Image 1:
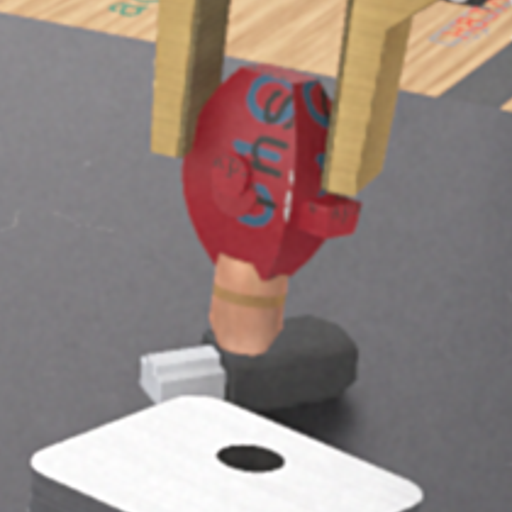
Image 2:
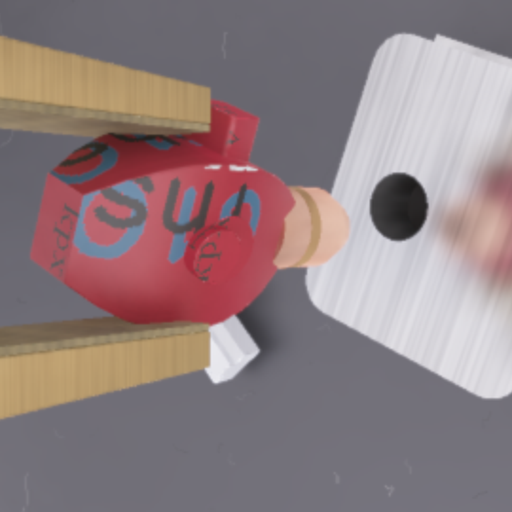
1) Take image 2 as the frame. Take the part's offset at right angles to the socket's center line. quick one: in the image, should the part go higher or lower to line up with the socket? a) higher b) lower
a
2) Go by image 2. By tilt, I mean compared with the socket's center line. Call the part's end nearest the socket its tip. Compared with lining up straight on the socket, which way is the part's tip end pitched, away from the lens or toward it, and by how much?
Toward the lens, 6.2°
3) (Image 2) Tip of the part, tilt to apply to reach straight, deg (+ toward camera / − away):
-6.2°
